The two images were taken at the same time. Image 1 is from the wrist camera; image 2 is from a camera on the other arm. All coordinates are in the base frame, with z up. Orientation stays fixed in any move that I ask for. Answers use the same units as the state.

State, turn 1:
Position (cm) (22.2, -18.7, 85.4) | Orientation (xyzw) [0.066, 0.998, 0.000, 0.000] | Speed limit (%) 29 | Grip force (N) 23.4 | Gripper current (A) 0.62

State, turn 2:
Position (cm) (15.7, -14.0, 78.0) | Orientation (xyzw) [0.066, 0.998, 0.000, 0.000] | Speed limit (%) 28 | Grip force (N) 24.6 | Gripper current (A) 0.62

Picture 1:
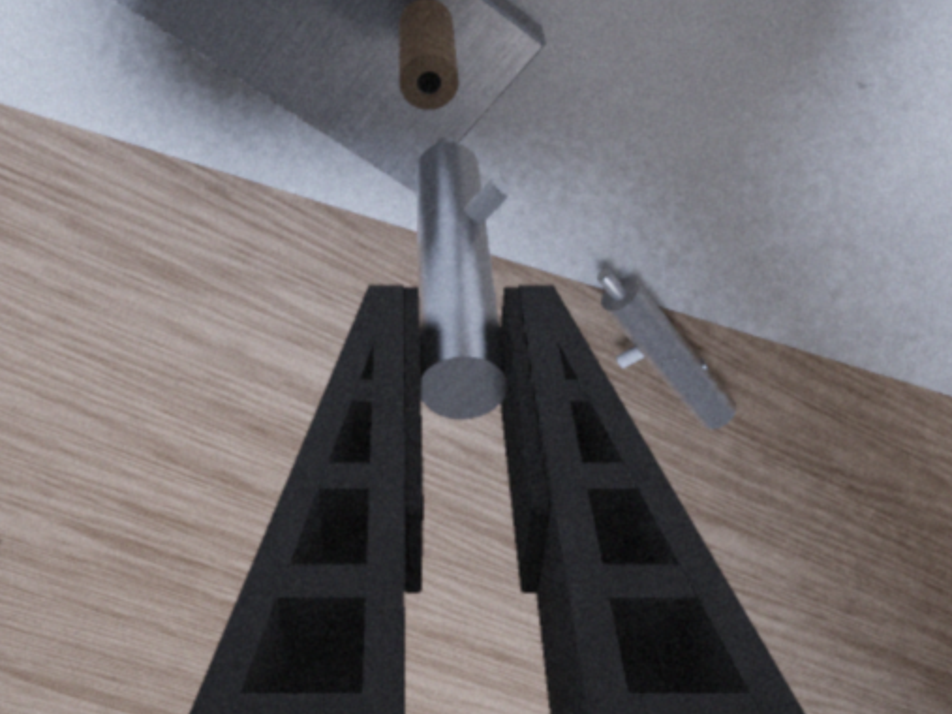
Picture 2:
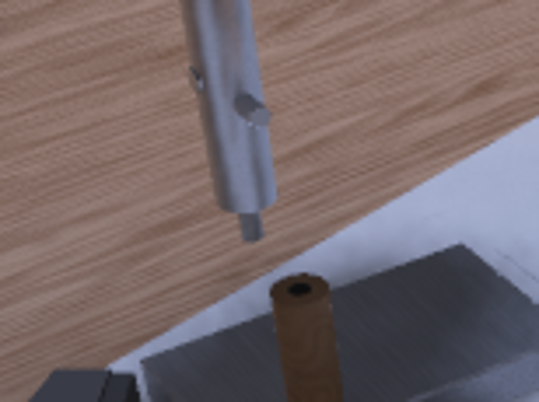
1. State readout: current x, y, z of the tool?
(15.7, -14.0, 78.0)
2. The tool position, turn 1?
(22.2, -18.7, 85.4)
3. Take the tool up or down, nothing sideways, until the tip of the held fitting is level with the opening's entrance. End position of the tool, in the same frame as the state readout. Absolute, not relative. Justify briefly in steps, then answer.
Now at (15.7, -14.0, 78.0)
Move by (0.0, 0.0, -1.0)
x: 15.7 + 0.0 = 15.7
y: -14.0 + 0.0 = -14.0
z: 78.0 - 1.0 = 77.0
Answer: (15.7, -14.0, 77.0)
